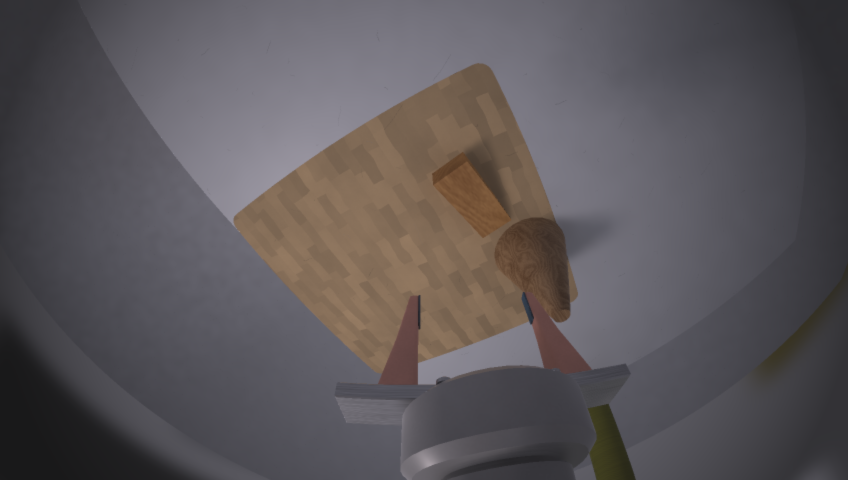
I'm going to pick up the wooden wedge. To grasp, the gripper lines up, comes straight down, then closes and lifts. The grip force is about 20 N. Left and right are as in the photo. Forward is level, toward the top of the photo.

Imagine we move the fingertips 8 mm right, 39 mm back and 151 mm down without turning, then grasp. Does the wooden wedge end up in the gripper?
No

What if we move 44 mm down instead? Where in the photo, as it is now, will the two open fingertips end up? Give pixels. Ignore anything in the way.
(420, 247) and (503, 246)

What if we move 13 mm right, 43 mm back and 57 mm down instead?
(439, 290) and (508, 288)

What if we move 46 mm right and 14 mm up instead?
(523, 316) and (613, 308)

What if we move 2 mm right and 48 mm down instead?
(423, 244) and (504, 243)

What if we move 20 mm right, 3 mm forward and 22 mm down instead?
(459, 265) and (547, 263)

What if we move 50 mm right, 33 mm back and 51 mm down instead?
(495, 283) and (561, 280)

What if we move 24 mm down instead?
(419, 268) and (510, 266)

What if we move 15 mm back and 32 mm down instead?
(420, 281) and (504, 279)
